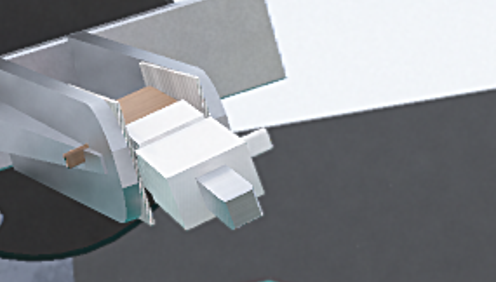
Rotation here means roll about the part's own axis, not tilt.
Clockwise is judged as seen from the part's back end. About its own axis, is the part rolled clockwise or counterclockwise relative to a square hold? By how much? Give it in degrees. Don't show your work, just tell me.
7° clockwise
